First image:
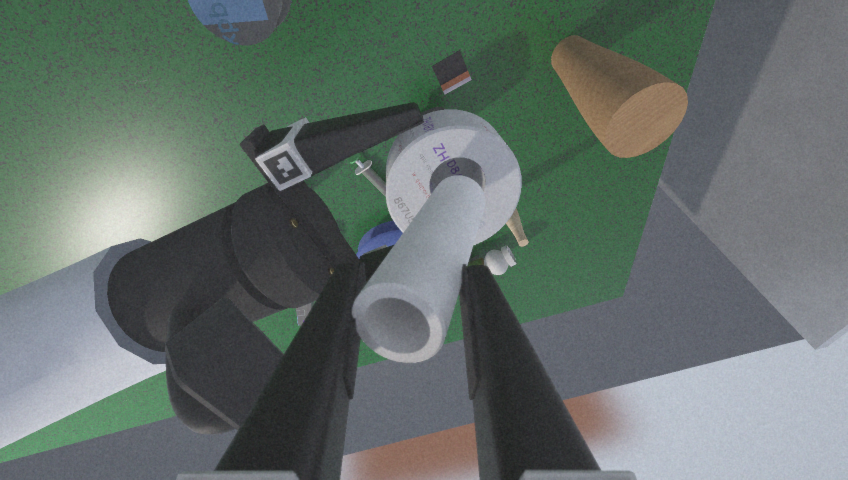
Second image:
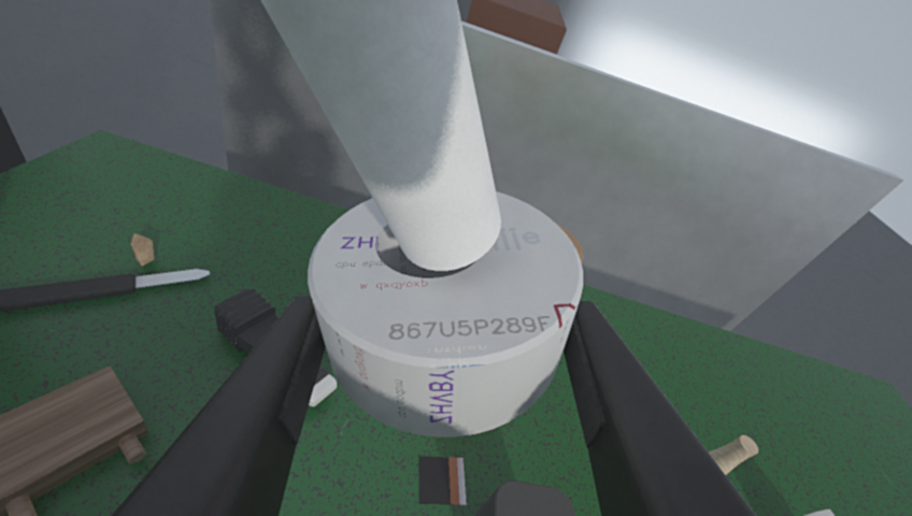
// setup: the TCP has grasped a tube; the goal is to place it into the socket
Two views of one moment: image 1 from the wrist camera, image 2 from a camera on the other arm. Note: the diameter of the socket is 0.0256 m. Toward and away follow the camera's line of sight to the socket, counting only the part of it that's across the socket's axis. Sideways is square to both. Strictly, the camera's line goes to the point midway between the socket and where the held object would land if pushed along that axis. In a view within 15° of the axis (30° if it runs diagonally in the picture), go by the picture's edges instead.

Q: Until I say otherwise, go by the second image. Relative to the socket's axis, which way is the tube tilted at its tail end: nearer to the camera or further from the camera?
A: Nearer
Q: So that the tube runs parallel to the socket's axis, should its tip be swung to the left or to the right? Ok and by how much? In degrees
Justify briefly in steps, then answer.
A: Tip at (449,226)
30 mm back along its center line: (406,113)
If it were straight, that would be at (452,88)
The difference has a component of 44.7 px to the left
At about 5.88 px/mm, that's 44.7 / 5.88 = 7.6 mm
Its tail end leans asin(7.6 / 30) = 15° that way, so its tip points to the right
Answer: 15° left
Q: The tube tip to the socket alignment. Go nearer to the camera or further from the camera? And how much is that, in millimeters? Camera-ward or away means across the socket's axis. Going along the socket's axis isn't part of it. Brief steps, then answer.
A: The second image: tip at (449,226), socket at (429,241)
The first image: tip at (458,201), socket at (457,184)
Let g be the gap along the axis, d the offset away from the second image's camera, and s the offset to the right in the second image
s ≈ 4.5 mm
In the second image it looks 3.3 mm out along the axis: 0.79 g + 0.62 d - 0.02 s = 3.3
In the first image it looks -2.0 mm across the axis (right is positive): 1.0 d + 0.09 s = -2.0
Solving: g = 6.2 mm, d = -2.4 mm
Answer: 2.4 mm further
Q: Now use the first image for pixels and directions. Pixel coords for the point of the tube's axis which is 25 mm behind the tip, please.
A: (447,222)
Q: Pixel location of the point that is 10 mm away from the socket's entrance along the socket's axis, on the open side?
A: (461,194)
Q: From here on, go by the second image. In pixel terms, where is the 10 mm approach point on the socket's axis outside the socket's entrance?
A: (428,206)
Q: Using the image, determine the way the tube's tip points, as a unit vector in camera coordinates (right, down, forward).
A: [0.22, 0.56, 0.80]
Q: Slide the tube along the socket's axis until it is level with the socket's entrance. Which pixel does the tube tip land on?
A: (448,247)
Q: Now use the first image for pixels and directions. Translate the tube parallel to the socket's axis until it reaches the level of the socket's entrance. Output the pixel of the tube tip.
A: (456,194)
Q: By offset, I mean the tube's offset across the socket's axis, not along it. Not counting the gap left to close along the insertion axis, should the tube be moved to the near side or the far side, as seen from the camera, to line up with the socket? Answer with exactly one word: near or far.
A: near
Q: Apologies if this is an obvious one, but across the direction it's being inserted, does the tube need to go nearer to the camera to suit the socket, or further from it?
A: nearer
